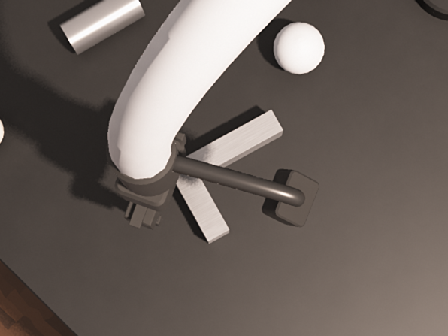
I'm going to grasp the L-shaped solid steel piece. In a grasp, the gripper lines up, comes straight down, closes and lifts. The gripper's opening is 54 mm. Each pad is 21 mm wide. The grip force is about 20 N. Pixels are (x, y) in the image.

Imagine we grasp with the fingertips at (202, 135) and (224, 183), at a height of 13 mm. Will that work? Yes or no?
Yes
